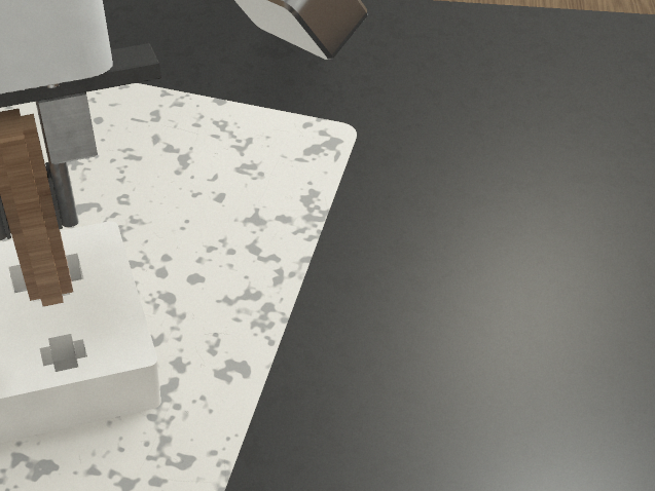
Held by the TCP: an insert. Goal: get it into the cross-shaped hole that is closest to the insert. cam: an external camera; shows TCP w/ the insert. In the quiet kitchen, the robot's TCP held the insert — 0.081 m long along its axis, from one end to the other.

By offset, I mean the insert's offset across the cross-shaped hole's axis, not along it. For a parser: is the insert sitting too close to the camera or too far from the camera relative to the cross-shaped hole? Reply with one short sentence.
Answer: It is too close to the camera.

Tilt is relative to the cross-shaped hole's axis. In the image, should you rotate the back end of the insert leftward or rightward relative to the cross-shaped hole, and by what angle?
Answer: Rightward, 1.8°

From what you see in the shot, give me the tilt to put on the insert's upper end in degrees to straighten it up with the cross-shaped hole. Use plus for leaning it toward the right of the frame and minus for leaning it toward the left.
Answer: 1.8°
